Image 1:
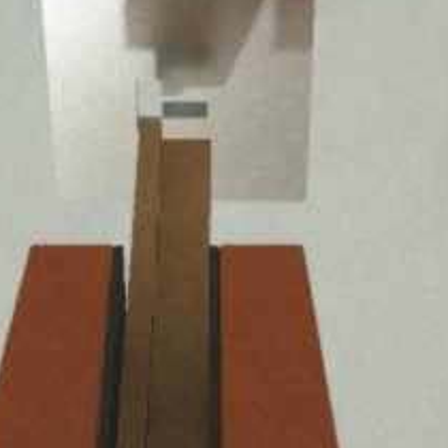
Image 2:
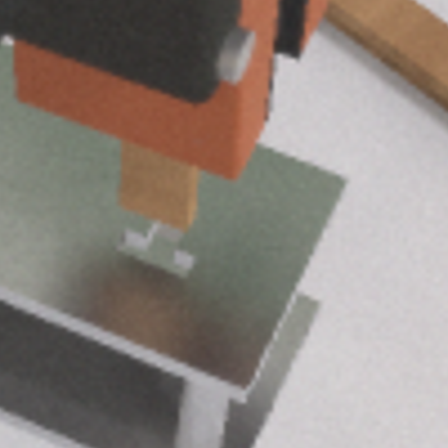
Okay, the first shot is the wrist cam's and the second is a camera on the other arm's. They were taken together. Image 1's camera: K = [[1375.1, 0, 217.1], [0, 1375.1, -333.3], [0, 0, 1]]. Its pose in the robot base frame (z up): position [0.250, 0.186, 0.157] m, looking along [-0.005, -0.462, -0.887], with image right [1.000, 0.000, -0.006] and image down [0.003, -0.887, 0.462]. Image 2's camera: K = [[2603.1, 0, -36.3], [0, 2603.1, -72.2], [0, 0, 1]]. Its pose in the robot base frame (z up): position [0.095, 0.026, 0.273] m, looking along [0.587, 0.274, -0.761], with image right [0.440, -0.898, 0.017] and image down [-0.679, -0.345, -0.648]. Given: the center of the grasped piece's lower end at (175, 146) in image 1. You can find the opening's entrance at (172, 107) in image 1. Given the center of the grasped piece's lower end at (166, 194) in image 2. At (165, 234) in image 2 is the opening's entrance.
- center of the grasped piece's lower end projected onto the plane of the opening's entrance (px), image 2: (162, 228)
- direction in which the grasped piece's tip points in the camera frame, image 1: [0.00, -0.43, 0.90]
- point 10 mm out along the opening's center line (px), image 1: (168, 177)
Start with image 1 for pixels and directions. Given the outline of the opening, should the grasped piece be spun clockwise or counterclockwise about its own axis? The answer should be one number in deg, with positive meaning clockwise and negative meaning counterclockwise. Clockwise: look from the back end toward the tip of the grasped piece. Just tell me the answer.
0.0
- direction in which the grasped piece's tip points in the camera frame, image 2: [0.02, 0.67, 0.75]
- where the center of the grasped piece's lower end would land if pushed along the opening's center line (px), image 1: (177, 103)
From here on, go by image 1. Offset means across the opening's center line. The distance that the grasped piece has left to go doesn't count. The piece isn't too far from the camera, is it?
No, it isn't.
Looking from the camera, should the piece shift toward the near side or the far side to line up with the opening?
Far side
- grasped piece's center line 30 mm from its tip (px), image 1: (166, 397)
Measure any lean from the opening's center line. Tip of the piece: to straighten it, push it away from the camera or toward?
Toward
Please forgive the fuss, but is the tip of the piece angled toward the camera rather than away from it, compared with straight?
No
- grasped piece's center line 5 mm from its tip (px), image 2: (168, 165)
